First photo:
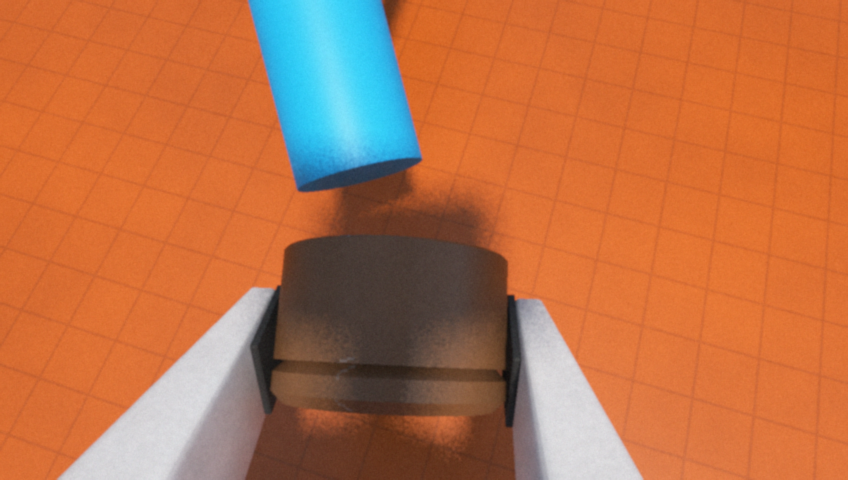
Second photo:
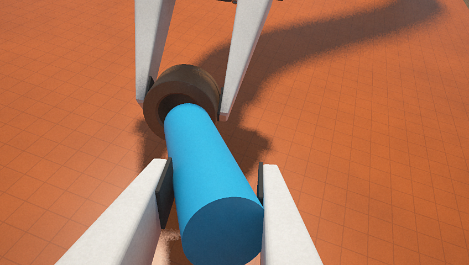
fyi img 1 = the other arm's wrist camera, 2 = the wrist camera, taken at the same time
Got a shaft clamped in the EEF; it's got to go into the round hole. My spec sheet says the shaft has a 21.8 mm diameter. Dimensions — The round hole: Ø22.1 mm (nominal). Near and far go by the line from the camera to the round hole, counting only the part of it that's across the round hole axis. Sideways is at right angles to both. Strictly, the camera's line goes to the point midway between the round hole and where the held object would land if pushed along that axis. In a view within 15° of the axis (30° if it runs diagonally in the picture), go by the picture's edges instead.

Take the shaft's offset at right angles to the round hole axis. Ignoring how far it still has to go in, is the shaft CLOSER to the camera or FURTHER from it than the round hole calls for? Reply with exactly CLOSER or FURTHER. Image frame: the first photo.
CLOSER

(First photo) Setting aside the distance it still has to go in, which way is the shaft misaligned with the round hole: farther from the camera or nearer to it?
Nearer

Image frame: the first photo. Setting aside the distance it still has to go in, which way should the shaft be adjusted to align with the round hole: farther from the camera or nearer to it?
Farther

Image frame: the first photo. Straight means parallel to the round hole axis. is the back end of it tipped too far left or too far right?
left

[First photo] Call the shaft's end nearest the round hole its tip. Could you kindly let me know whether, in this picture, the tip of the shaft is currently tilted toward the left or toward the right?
The tip is tilted toward the right.

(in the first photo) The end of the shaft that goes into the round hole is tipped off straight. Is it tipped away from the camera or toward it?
away

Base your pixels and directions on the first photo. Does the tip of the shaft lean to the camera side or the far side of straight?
It leans to the far side, by 11°.

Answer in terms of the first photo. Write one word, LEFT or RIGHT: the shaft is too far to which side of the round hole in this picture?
LEFT

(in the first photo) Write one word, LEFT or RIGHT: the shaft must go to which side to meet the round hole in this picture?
RIGHT

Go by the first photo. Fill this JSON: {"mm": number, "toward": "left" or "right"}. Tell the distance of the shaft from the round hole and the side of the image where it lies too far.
{"mm": 7.0, "toward": "left"}
